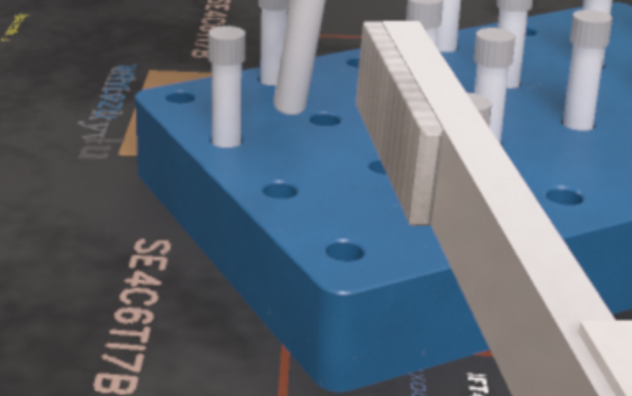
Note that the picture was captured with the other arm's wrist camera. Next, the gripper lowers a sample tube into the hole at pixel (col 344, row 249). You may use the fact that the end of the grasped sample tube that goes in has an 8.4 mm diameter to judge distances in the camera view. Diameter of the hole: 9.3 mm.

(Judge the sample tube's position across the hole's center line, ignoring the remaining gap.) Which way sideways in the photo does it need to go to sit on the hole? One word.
right
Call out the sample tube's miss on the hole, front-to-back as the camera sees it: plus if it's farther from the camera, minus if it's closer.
+23 mm
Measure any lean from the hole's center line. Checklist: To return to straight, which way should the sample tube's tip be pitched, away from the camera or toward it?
The tip should be pitched 8° toward the camera.
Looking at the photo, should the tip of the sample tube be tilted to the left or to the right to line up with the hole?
To the right.
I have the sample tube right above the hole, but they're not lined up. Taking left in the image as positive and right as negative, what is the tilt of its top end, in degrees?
-7°
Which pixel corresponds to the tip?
[289, 106]
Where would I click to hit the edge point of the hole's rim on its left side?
[325, 248]
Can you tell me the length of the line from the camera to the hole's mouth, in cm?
29.9 cm
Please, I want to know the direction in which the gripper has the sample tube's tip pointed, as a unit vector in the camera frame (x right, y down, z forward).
[-0.06, 0.85, 0.53]
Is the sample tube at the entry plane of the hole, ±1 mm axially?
no
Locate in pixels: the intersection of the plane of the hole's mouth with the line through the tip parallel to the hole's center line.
[286, 199]
